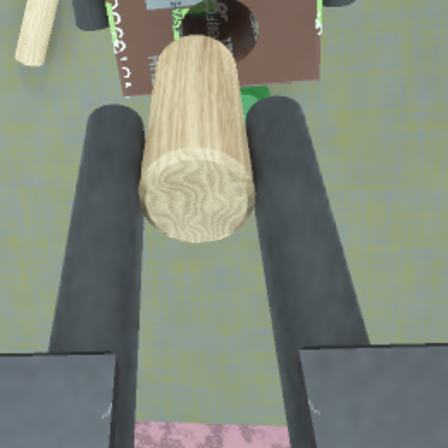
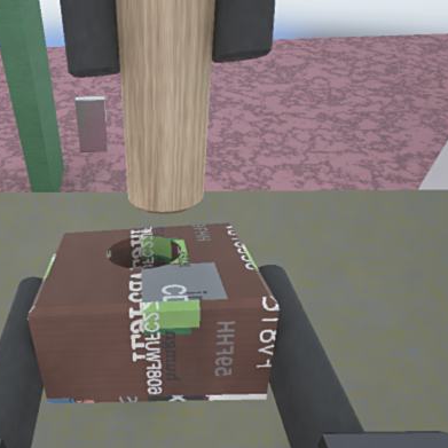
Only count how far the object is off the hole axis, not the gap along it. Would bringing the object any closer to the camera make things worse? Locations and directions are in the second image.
No

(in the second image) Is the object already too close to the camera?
No

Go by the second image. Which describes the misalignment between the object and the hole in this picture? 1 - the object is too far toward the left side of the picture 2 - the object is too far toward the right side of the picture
2

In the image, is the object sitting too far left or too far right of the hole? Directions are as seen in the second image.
Right

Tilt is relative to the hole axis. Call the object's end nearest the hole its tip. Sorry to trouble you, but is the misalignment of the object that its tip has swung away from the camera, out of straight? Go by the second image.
Yes

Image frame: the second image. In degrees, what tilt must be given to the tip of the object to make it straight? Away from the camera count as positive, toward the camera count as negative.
-7°

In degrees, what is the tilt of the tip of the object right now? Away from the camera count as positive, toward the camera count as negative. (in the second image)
+7°
